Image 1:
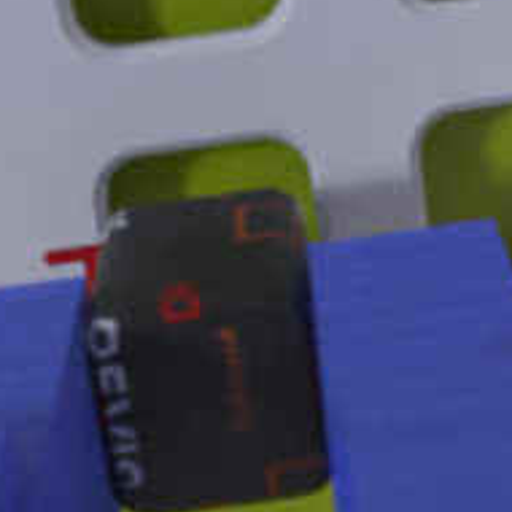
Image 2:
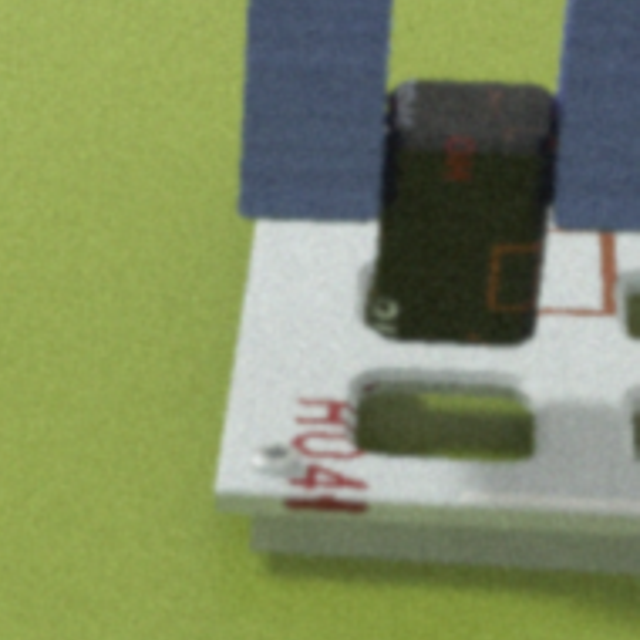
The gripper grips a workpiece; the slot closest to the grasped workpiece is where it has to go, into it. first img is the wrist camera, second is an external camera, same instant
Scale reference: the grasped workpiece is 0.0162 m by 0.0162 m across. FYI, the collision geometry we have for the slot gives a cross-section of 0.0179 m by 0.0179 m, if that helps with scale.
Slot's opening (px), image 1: [216, 247]
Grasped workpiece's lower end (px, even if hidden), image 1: [213, 286]
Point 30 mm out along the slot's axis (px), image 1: [212, 402]
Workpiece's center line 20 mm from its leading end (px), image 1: [212, 396]
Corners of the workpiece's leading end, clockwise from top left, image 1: [111, 217], [287, 191], [311, 353], [140, 377]
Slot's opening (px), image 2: [445, 413]
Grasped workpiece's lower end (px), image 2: [452, 314]
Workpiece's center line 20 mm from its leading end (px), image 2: [470, 130]
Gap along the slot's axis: 10.9 mm
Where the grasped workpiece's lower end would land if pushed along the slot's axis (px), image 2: [444, 409]
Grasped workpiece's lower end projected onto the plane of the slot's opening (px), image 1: [214, 237]
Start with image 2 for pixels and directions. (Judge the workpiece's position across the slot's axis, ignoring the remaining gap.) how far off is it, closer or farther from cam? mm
farther, 0.9 mm
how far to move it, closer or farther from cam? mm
closer, 0.9 mm
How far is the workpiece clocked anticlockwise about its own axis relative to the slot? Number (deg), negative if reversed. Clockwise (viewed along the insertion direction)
0
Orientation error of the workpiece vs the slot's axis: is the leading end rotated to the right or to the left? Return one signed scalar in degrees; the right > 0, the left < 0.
-1
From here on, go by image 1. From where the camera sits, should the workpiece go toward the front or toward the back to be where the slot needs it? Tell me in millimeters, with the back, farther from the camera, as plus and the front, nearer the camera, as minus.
+0.9 mm
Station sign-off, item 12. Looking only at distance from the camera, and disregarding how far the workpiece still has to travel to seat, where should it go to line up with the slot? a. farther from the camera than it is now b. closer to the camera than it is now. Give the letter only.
a
